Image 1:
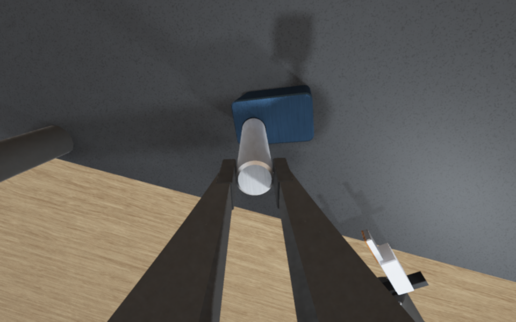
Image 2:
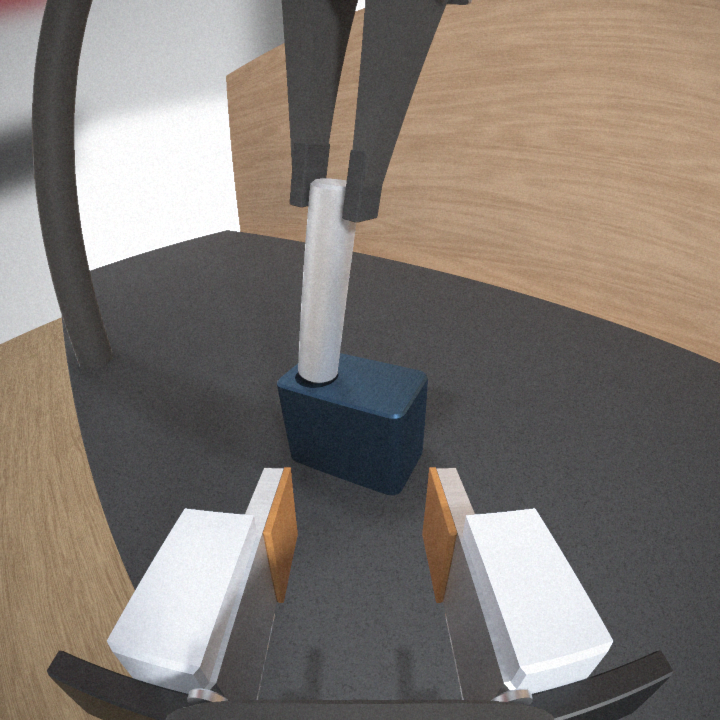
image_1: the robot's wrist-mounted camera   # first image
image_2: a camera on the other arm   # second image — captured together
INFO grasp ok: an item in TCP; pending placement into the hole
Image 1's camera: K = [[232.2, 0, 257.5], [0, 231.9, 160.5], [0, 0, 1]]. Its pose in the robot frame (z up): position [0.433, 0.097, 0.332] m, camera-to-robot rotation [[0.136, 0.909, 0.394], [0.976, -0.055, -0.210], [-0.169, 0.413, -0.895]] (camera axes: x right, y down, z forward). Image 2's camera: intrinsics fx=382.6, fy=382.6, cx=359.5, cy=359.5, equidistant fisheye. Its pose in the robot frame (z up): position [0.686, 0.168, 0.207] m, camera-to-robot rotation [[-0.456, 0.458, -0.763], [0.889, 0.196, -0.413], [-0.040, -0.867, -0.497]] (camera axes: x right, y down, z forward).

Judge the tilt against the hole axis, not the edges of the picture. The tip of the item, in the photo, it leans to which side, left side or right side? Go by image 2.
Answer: left
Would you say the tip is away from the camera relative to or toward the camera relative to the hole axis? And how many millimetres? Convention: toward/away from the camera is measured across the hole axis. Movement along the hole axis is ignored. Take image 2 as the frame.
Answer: away, 0.6 mm
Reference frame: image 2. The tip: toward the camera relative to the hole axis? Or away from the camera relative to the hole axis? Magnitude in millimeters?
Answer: away, 0.6 mm
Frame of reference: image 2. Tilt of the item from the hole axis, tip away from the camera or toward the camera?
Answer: away
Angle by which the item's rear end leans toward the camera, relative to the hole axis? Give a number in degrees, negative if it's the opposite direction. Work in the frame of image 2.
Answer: 7
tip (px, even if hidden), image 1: (253, 129)
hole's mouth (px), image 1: (253, 129)
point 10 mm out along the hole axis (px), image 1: (252, 132)
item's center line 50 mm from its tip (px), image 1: (254, 143)
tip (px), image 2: (317, 372)
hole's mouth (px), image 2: (316, 375)
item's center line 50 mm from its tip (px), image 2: (323, 306)
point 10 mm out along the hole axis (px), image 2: (315, 362)
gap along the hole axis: 2.4 mm
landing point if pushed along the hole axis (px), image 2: (318, 375)
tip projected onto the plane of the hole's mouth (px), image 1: (254, 128)
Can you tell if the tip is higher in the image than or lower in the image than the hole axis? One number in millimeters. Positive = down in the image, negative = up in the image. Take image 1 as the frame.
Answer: -1.1
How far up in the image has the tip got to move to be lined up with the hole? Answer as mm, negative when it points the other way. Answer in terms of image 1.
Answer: -1.1
